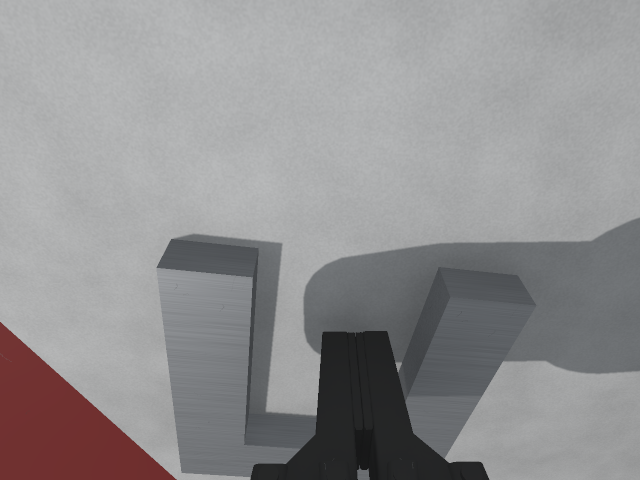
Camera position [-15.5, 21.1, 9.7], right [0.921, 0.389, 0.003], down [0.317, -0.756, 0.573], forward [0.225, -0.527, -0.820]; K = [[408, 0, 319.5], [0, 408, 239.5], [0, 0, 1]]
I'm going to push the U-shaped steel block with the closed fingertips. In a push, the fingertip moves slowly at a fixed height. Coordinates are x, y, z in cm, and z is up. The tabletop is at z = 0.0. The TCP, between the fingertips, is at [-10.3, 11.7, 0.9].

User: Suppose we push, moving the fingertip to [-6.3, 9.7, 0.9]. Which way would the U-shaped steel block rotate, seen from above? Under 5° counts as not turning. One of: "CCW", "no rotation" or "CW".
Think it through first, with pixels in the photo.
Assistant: The push goes from [353, 354] to [428, 414].
In the photo, it goes mostly right.
The center of mass is at [321, 402]. Projected to the push's height, it's at [321, 408].
The push's line passes above the center of mass.
Pushing right, above the center of mass, turns it clockwise.
Answer: CW
